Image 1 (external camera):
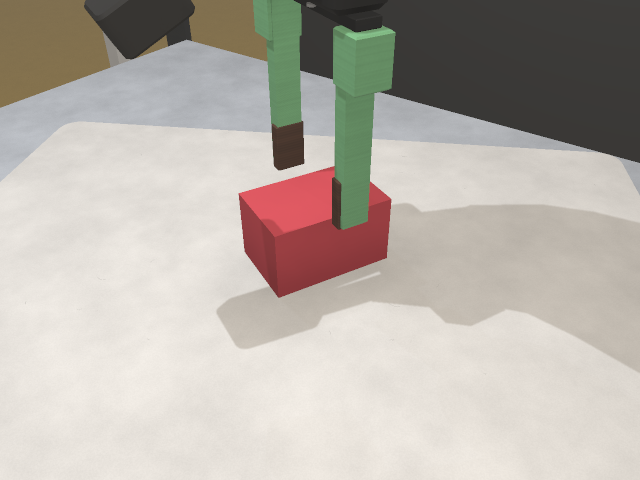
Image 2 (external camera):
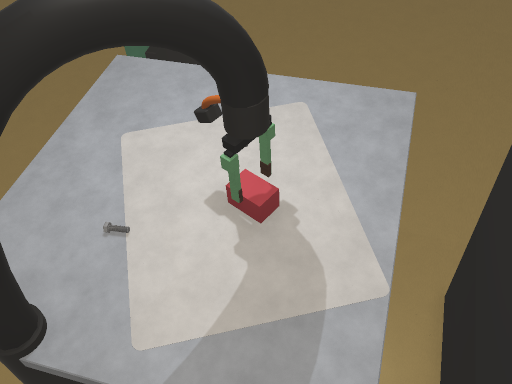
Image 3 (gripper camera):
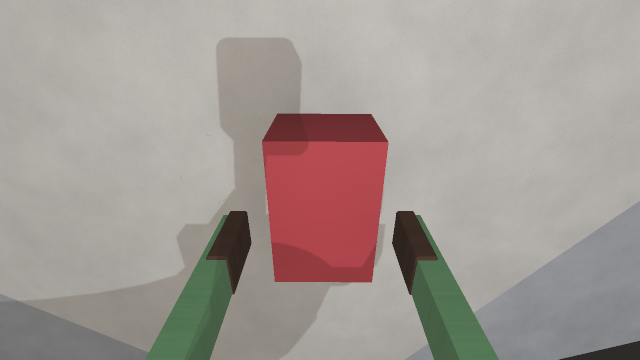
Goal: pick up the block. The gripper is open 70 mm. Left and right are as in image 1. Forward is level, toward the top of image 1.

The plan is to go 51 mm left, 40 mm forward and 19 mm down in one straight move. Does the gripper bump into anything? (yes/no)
yes
